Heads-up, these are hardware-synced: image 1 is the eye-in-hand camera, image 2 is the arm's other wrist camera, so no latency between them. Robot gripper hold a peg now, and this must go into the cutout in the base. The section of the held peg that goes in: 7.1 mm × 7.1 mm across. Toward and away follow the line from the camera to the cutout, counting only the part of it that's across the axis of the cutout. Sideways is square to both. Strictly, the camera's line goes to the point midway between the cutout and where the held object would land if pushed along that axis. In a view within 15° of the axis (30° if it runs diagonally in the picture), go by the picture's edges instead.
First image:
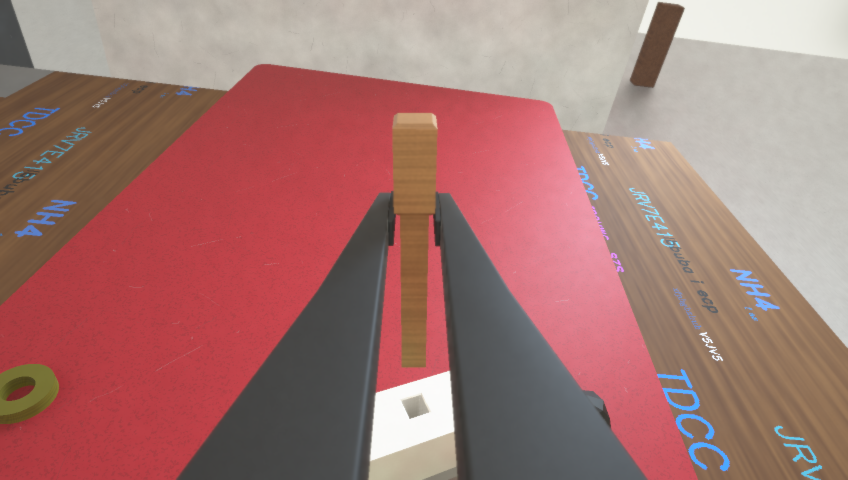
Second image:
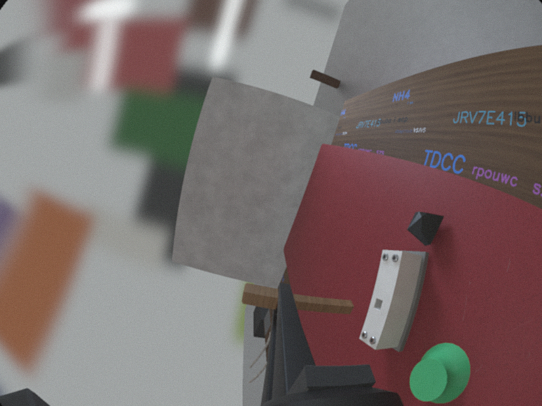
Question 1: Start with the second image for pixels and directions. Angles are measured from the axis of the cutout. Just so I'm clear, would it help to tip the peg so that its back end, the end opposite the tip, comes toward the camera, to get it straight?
Yes
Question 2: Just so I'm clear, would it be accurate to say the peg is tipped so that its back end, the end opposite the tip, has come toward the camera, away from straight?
No
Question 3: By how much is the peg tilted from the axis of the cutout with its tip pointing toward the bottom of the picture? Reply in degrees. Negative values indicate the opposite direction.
-1
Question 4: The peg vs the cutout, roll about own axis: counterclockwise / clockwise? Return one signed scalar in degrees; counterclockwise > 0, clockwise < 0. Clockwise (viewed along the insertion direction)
-24
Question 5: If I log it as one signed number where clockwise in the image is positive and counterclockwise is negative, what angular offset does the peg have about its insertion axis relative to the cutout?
24°
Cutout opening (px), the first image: (415,405)
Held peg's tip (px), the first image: (413,359)
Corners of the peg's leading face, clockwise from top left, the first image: (402,351), (425,351), (425,367), (401,367)
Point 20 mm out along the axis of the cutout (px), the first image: (422,367)
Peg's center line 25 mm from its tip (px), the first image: (414,292)
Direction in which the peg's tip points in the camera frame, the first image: [-0.01, 0.86, 0.51]
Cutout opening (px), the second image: (378,304)
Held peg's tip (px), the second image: (350,307)
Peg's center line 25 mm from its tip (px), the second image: (317,304)
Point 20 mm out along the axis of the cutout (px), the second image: (357,303)
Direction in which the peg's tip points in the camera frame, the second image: [0.98, 0.20, 0.03]
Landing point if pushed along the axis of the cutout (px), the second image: (376,308)
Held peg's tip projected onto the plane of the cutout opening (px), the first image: (406,409)
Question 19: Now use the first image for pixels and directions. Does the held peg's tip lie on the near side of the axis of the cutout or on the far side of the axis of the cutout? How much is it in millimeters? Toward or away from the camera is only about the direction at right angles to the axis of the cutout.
1.9 mm to the near side
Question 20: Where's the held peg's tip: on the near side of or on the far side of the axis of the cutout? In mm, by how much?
1.9 mm to the near side
